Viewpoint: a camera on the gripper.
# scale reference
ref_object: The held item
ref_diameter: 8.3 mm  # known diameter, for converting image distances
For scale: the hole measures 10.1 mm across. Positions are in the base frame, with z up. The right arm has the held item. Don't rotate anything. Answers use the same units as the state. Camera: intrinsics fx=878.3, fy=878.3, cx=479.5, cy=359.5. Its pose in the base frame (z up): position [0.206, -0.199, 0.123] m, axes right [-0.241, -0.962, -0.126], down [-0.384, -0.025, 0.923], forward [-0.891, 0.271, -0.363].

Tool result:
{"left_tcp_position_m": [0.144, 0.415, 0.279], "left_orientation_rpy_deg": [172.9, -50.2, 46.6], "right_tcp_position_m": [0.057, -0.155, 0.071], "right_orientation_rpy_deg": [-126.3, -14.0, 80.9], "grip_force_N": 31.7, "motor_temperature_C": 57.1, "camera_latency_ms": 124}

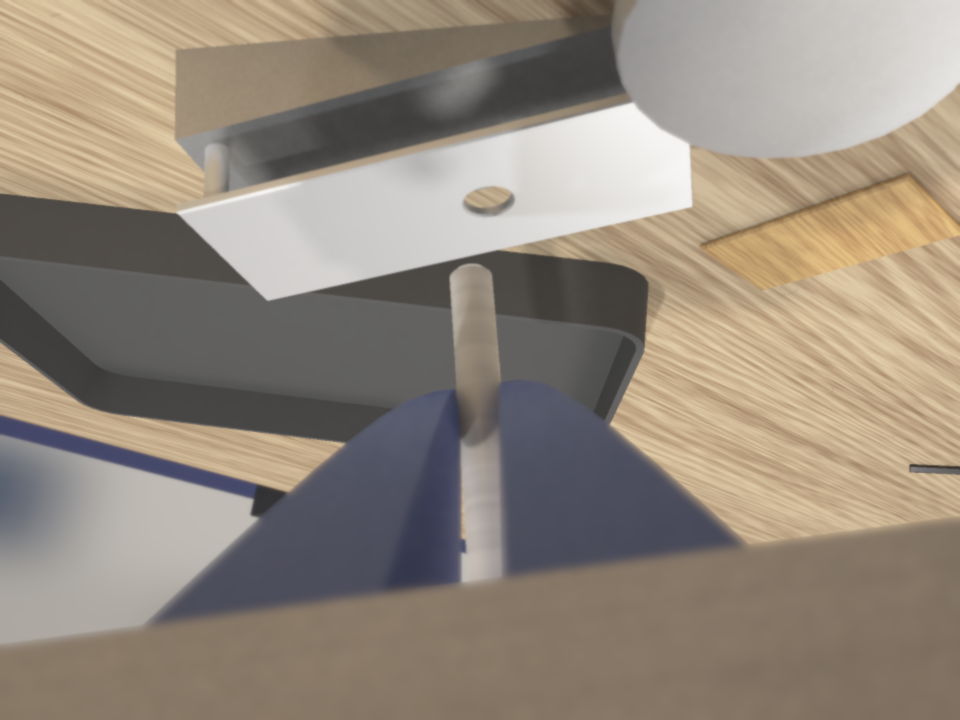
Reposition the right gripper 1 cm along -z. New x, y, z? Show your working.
Now at [0.057, -0.155, 0.071]
Move by [0.000, 0.000, -0.010]
x: 0.057 + 0.000 = 0.057
y: -0.155 + 0.000 = -0.155
z: 0.071 - 0.010 = 0.061
Answer: [0.057, -0.155, 0.061]
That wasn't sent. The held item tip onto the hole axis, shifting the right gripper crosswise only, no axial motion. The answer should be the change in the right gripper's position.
[-0.001, -0.005, -0.001]
